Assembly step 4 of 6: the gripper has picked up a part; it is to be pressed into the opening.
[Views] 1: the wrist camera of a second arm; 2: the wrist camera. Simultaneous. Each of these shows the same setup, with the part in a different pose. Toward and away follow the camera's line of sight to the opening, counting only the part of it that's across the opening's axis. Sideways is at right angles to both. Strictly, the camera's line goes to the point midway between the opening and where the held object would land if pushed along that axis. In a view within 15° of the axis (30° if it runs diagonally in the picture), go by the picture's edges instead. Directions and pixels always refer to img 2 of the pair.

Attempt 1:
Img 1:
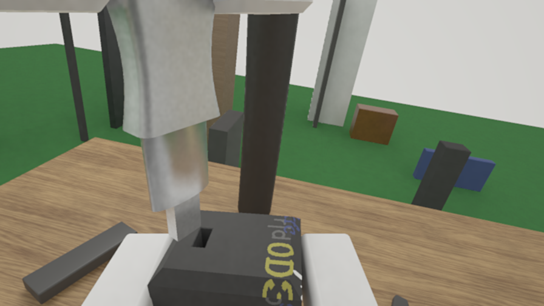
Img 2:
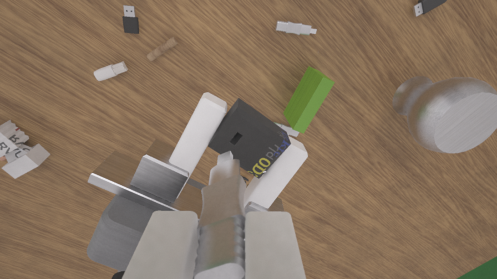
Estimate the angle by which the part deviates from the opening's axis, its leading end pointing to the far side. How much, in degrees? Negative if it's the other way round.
-2
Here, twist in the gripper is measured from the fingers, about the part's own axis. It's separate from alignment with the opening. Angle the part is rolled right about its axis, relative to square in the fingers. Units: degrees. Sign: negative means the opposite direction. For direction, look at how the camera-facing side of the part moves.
-24
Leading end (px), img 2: (225, 155)
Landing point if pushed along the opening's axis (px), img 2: (226, 147)
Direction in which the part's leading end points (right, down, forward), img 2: [-0.02, -0.45, 0.89]

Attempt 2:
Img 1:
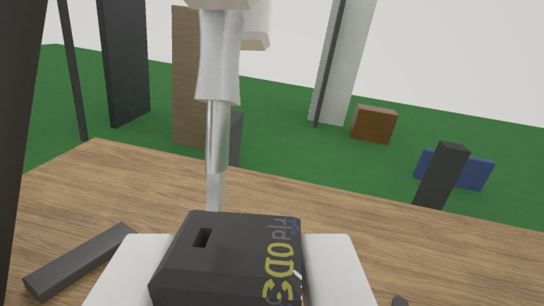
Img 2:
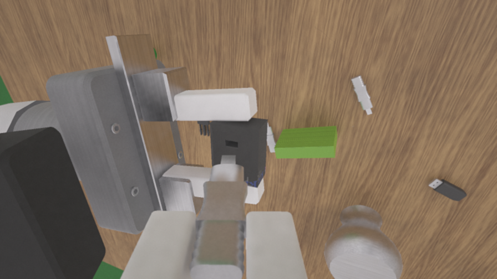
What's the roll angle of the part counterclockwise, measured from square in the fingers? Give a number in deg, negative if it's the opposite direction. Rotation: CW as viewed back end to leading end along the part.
0
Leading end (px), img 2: (228, 157)
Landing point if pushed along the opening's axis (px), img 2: (235, 150)
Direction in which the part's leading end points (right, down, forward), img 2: [0.02, -0.42, 0.91]
